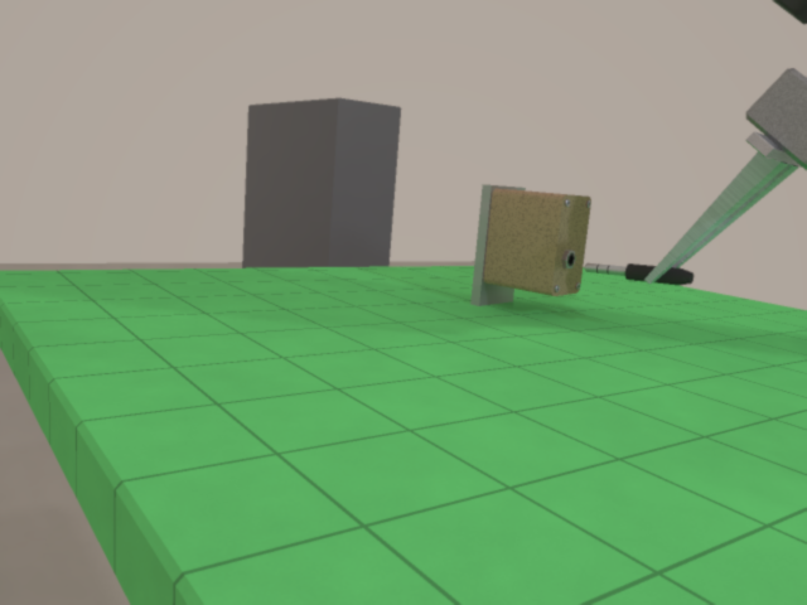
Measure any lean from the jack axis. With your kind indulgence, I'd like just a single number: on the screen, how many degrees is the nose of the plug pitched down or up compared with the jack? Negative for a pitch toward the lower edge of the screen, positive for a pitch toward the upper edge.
-3.1°
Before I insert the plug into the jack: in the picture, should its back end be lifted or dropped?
Dropped
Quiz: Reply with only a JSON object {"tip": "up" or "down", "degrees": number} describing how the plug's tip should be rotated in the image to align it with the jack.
{"tip": "up", "degrees": 3.1}
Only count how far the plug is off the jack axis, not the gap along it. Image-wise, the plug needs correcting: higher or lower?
Higher
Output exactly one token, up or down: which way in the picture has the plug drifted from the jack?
down
